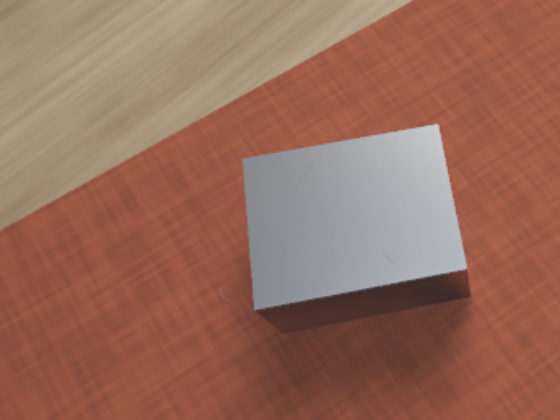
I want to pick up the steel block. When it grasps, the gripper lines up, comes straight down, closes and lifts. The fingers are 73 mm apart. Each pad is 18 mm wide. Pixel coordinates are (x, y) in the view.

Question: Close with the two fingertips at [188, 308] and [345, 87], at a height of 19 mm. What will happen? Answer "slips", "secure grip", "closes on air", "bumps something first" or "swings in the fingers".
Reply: slips
